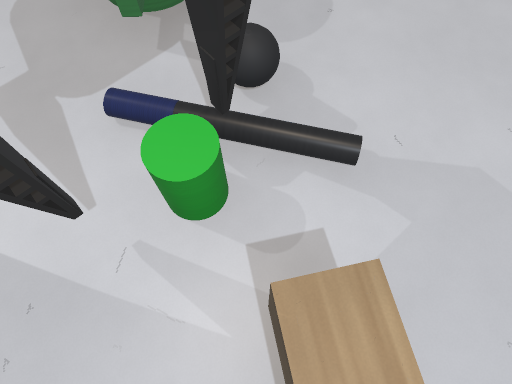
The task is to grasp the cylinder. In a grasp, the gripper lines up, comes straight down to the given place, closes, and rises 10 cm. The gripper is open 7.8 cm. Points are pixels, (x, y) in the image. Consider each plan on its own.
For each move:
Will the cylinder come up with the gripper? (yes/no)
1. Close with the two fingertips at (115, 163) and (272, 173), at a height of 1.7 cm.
yes
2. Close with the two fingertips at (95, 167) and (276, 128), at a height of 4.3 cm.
yes
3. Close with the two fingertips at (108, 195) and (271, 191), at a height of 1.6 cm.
yes
